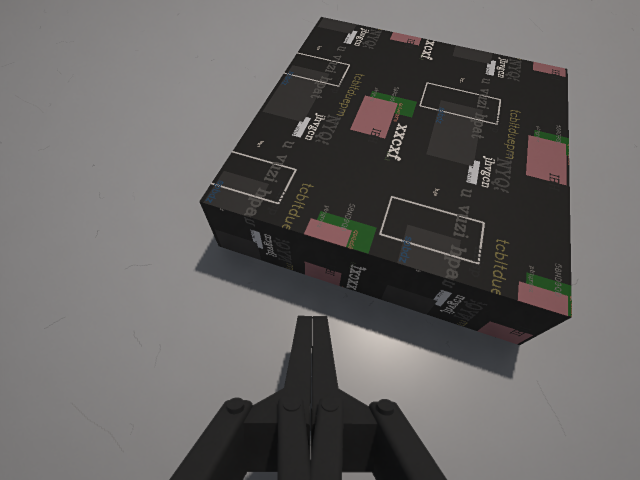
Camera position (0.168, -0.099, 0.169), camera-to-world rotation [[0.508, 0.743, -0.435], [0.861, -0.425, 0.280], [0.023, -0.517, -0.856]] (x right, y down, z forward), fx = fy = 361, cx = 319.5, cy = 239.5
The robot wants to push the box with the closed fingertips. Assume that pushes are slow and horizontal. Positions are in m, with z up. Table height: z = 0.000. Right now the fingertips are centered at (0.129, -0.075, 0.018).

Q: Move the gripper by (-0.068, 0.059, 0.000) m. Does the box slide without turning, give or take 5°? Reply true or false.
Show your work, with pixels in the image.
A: The push goes from (312, 333) to (342, 174).
In the image, it goes mostly up.
The center of mass is at (403, 152).
The push's line passes left of the center of mass.
Pushing up, left of the center of mass, turns it clockwise.
Answer: false

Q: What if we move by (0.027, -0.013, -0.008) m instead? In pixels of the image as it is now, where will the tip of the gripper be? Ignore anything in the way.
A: (317, 413)

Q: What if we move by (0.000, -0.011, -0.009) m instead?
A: (290, 351)
